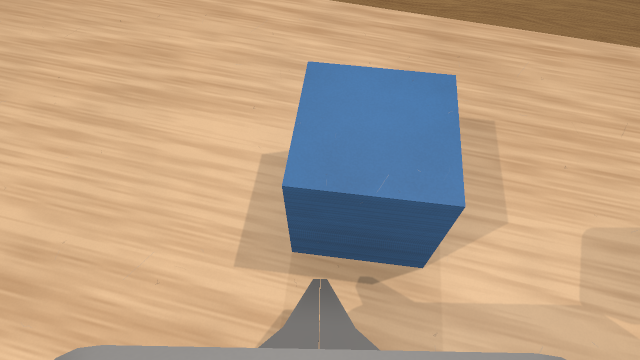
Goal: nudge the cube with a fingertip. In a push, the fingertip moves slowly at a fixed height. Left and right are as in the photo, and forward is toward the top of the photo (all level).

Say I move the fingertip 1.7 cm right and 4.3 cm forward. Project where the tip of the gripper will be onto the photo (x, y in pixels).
(360, 186)

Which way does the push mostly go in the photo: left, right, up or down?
up

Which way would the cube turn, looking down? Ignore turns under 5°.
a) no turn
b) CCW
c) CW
a
